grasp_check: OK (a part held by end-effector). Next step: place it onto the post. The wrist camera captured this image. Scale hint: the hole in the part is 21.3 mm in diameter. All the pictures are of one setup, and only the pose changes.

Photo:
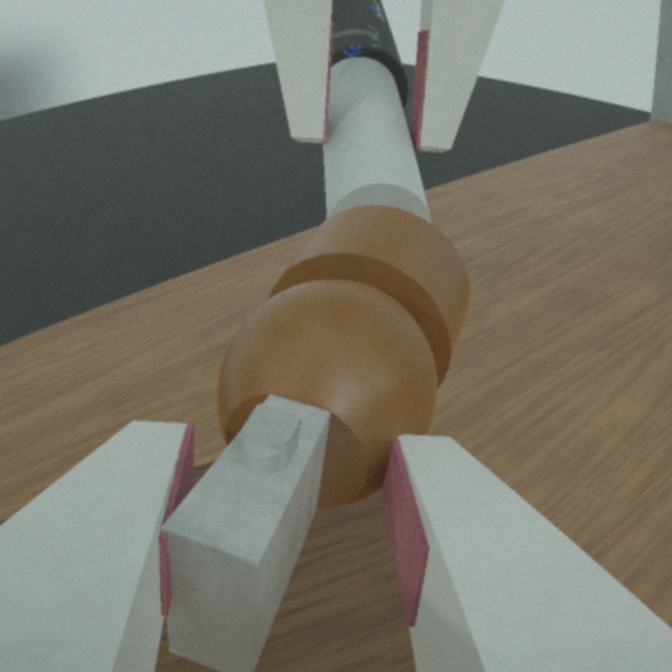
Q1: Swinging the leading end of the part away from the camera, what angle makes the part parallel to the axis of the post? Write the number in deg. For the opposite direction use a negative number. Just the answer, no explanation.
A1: -9
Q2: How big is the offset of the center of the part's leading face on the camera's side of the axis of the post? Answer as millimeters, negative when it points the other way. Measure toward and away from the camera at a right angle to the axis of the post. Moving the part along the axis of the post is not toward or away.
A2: 2

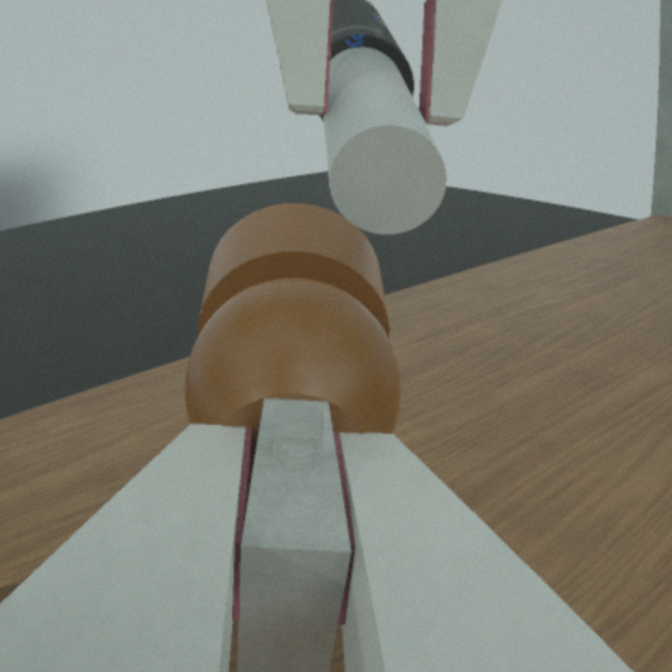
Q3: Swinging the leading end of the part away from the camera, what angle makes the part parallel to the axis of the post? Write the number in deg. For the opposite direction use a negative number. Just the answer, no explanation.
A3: 1
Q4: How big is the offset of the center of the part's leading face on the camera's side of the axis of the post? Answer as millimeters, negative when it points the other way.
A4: -15

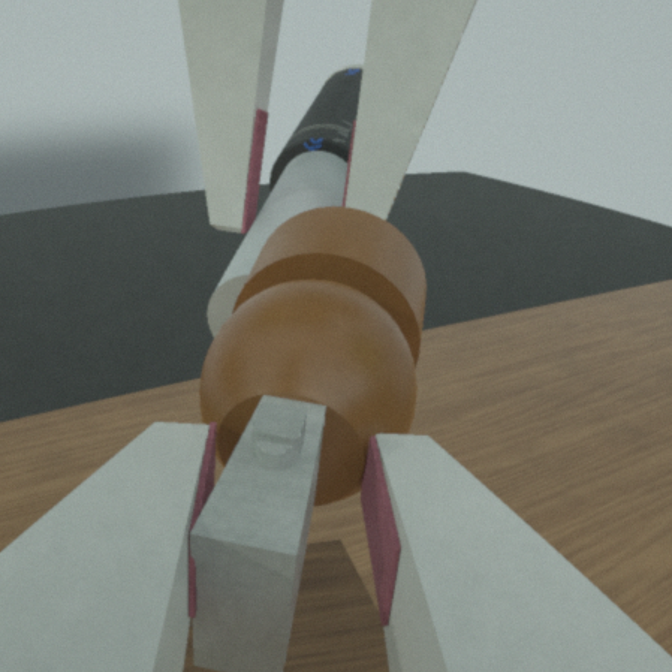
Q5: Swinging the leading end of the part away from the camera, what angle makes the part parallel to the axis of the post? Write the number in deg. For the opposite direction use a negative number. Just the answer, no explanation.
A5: 0
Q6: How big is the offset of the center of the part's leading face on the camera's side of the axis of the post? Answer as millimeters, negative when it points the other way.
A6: 14

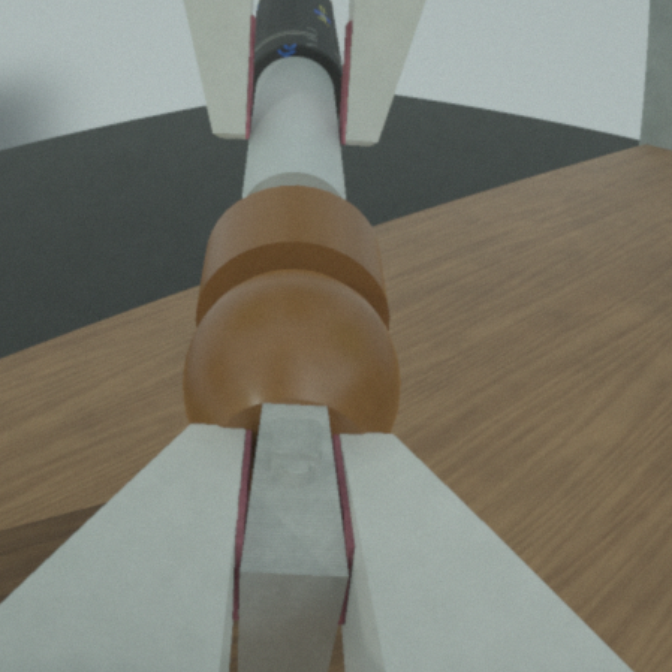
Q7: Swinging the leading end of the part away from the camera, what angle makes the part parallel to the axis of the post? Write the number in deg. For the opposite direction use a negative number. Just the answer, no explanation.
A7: 0
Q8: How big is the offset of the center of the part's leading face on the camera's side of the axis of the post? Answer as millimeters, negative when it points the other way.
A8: 0

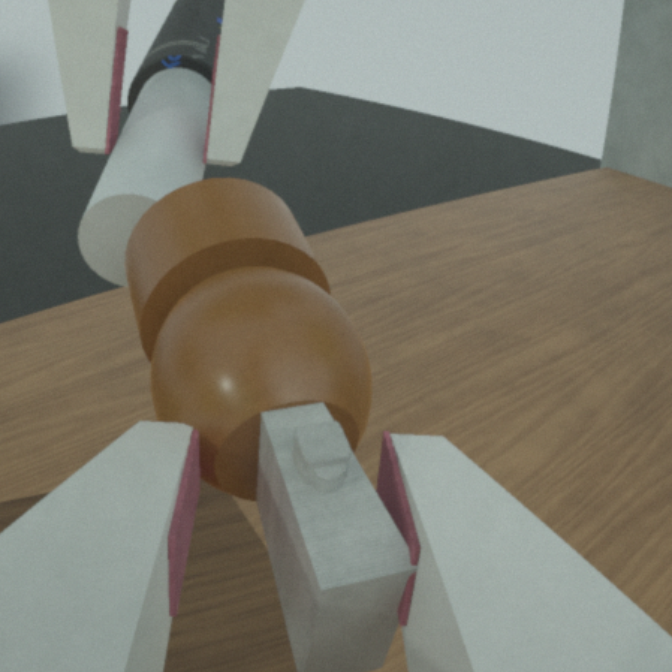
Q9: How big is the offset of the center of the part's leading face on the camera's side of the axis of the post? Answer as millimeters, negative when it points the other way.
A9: 7

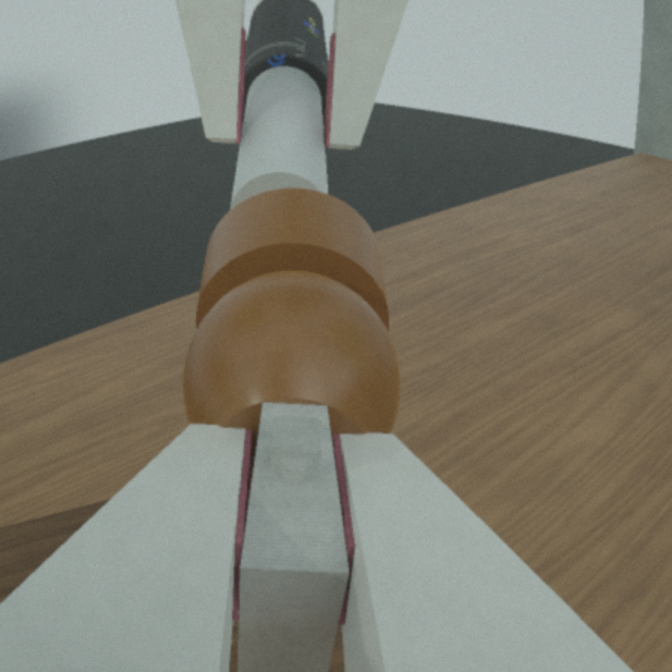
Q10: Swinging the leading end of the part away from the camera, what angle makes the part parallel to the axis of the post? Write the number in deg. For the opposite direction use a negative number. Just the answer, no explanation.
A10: 0
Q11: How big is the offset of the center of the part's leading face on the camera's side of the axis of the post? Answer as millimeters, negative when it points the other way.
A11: 5

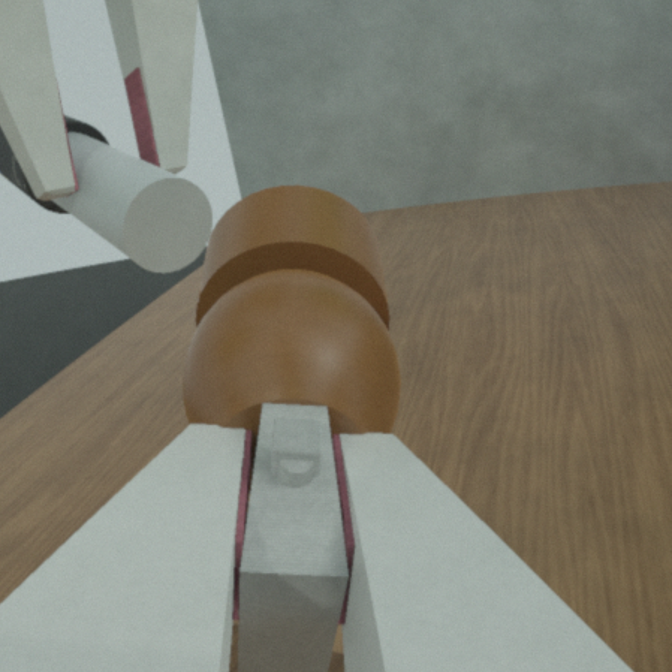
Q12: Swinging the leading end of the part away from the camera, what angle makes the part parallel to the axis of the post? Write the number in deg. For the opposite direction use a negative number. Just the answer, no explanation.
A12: -20
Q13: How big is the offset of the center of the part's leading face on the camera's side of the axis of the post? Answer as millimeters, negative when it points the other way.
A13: -6

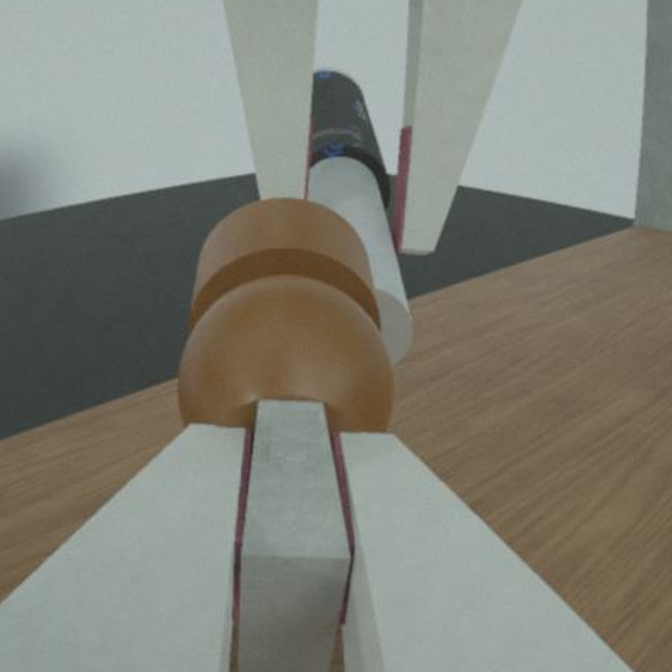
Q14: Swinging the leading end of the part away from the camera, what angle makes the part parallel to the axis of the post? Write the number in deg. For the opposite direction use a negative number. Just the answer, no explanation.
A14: 2
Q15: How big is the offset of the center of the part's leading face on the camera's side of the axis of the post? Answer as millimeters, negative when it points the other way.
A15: 13
